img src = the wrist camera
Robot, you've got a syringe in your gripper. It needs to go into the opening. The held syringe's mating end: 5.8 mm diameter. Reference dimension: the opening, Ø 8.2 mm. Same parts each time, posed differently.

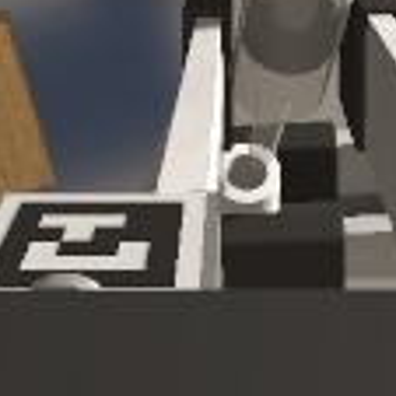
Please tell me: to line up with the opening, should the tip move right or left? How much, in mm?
left, 2.5 mm

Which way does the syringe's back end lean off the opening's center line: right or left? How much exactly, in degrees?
right, 5°

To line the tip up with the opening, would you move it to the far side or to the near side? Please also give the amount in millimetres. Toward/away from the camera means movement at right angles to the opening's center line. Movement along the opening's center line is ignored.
near side, 0.5 mm

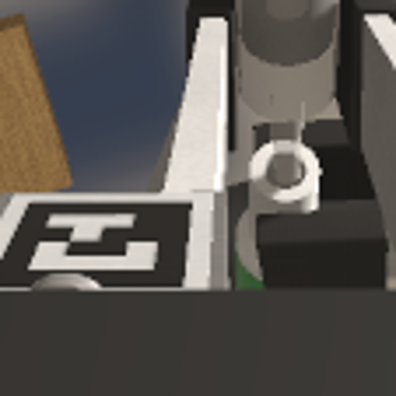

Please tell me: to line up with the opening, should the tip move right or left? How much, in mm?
left, 0.5 mm

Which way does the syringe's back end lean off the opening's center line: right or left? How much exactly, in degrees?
left, 2°

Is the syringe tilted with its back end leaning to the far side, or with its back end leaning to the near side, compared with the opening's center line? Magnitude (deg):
far side, 7°

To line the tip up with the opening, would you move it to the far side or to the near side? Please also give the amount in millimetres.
far side, 1.9 mm
